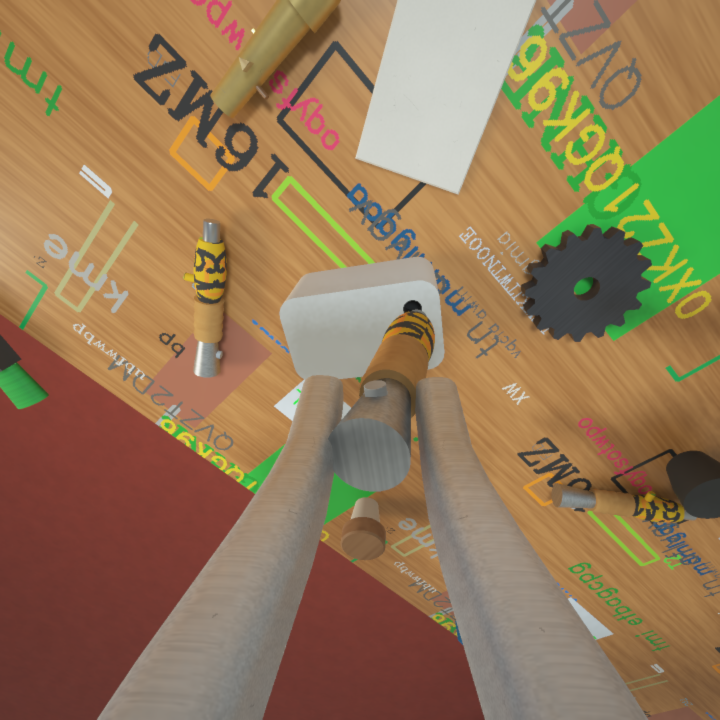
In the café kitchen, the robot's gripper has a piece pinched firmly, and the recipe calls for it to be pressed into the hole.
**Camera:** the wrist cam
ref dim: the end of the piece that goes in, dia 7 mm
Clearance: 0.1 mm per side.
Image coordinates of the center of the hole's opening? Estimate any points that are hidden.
(412, 308)

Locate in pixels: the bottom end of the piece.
(416, 320)

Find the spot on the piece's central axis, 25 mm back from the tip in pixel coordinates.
(407, 346)

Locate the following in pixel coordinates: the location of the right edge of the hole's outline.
(422, 308)

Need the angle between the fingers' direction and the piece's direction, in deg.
14°

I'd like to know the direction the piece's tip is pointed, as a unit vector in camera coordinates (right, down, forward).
[0.22, -0.38, 0.90]

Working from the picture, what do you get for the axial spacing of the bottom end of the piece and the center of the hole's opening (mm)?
26.8 mm

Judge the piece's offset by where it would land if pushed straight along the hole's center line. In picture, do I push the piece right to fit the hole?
No

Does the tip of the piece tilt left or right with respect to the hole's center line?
Right

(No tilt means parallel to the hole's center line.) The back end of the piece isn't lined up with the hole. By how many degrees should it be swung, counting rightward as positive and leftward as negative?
+7°

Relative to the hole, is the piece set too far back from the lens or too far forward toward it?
Too far forward toward the lens, 6.9 mm.

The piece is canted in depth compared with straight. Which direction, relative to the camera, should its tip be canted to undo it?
Toward the camera

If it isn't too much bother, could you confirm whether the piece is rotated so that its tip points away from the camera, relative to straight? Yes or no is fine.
Yes

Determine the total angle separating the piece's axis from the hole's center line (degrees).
10°

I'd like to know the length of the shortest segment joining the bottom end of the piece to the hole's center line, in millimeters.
7.0 mm
